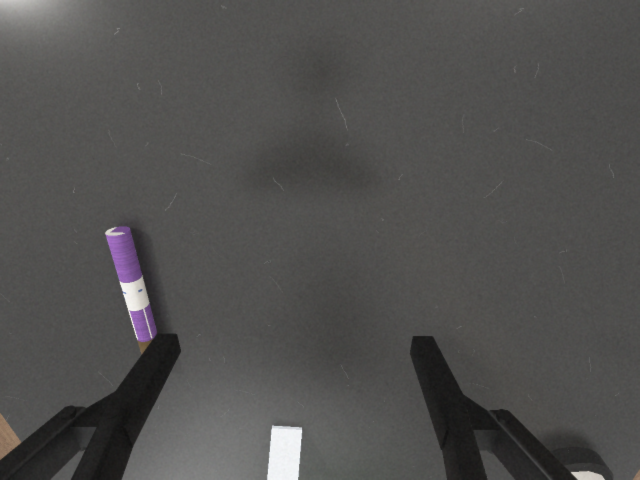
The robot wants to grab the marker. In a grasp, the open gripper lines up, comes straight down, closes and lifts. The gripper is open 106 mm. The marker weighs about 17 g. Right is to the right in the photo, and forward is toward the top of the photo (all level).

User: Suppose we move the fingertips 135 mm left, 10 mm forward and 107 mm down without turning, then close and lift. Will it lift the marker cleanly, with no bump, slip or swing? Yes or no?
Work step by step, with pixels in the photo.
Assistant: Open fingertips: (48, 227) and (193, 228)
Their height above the table: 7 mm
Way in: clear.
The fingers overlap it by 9 mm from their tips.
Width at the pads: 15 mm
Once gripped, the pads press on it head-on.
Weight: about 17 g
Center of mass: (139, 307), 69 mm horizontally from the middle of where it's gripped
The pads can hold that.
Answer: Yes

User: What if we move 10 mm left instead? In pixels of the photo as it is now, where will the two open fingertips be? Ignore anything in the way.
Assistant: (156, 343) and (388, 345)

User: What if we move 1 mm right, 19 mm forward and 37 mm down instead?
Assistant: (200, 265) and (400, 267)
